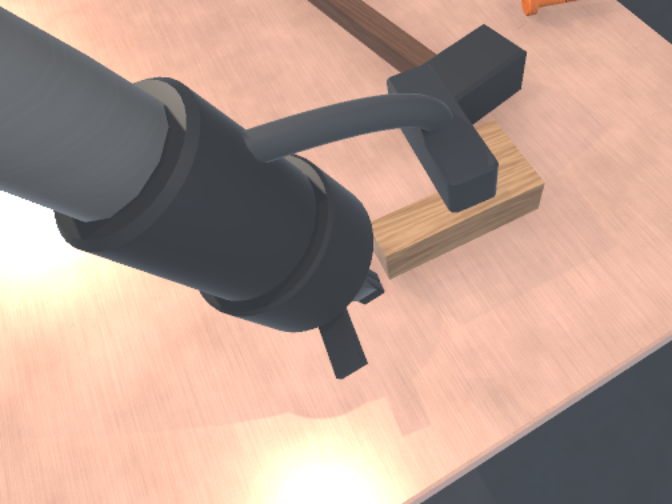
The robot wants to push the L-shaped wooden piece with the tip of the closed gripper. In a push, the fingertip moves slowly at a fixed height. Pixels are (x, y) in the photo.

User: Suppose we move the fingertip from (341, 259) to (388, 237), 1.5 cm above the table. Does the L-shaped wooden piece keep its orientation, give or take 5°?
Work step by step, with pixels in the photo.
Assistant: In the photo, it goes mostly right.
The center of mass is at (464, 201).
The push's line passes through the center of mass.
Pushing right, through the center of mass, slides it with almost no turn.
Answer: Yes
